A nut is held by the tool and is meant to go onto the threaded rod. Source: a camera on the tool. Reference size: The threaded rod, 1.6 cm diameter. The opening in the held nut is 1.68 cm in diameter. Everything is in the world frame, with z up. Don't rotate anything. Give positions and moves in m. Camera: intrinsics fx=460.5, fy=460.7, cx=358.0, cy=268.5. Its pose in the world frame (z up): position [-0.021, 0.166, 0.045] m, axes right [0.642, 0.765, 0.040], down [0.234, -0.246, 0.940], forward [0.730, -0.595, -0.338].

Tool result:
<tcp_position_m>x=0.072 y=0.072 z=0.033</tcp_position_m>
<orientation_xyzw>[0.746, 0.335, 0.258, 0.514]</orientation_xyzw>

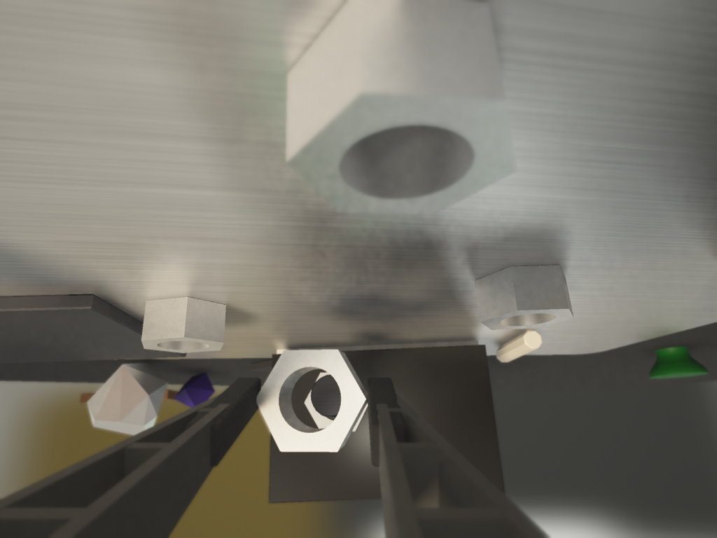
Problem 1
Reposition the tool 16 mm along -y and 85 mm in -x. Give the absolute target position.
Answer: x=-0.013 y=0.056 z=0.033
